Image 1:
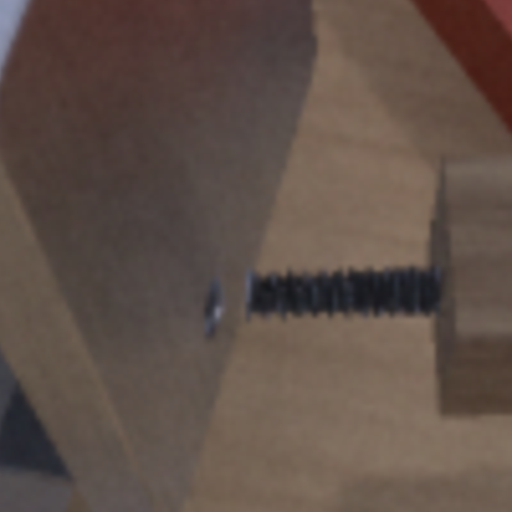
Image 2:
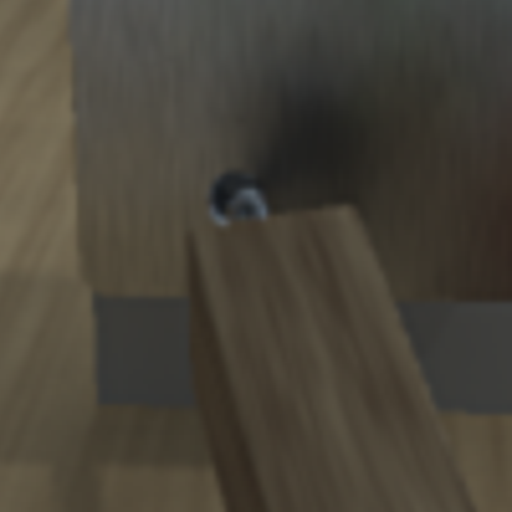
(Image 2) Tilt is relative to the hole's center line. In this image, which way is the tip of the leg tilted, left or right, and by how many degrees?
Left, 16.8 degrees

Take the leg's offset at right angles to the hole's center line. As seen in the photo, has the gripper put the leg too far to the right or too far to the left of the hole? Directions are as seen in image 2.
It has put it too far to the right.
